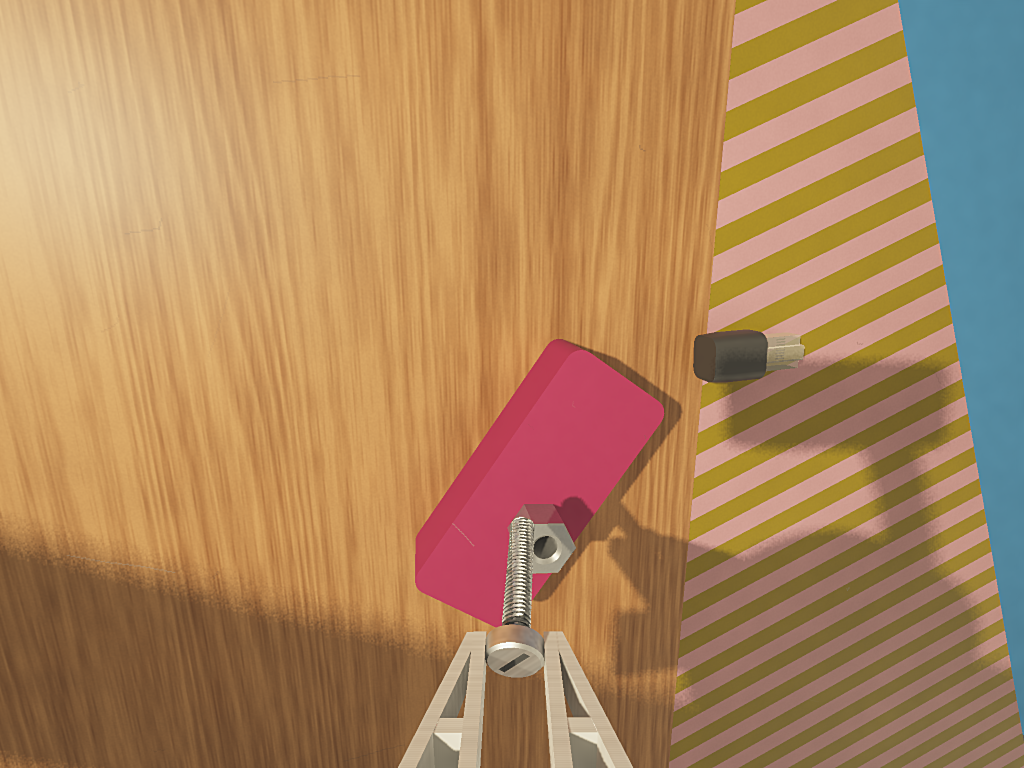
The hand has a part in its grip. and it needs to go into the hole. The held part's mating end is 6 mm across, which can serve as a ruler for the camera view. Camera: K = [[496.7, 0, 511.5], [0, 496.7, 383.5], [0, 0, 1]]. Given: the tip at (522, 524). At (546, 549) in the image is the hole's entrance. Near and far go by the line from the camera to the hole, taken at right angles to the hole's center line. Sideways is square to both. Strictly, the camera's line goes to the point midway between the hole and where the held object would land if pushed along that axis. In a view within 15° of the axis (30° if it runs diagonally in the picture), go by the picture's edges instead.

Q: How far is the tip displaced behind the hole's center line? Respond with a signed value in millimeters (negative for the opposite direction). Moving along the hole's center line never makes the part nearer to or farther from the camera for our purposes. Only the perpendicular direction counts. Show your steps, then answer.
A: Tip at (522, 524), hole at (546, 549)
Gap along the axis ≈ 13.9 mm
Pushed straight in, it lands at (512, 499)
Its miss has a component of 59.8 px toward the viewer
Scale that way ≈ 3.16 px/mm
Offset = 59.8 / 3.16 = 18.9 mm
Answer: -18.9

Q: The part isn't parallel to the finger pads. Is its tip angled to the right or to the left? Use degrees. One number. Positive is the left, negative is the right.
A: -4

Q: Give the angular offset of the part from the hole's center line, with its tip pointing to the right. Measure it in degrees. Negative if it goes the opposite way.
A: 20

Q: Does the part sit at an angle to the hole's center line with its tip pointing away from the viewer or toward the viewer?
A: toward

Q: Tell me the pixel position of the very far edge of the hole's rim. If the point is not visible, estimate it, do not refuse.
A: (550, 559)

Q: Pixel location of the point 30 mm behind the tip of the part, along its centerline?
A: (515, 642)

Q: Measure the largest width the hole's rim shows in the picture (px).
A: 25 px

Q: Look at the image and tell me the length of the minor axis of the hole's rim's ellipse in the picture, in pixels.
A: 22 px

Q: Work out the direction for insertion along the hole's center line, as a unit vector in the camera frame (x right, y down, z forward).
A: [-0.18, -0.23, 0.96]

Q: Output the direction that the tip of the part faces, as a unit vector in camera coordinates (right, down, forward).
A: [0.07, -0.53, 0.85]

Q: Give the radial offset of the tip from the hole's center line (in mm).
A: 19.2 mm
